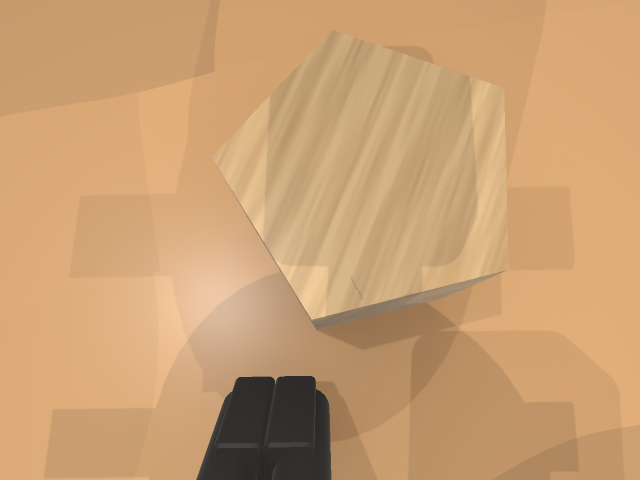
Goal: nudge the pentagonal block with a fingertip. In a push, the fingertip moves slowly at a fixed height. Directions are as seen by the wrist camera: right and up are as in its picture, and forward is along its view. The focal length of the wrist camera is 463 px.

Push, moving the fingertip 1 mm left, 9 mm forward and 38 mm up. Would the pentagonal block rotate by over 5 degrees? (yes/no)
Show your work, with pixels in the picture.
The push goes from (278, 431) to (278, 242).
In the picture, it goes mostly up.
The center of mass is at (364, 202). Projected to the push's height, it's at (360, 215).
The push's line passes left of the center of mass.
Pushing up, left of the center of mass, turns it clockwise.
Answer: yes
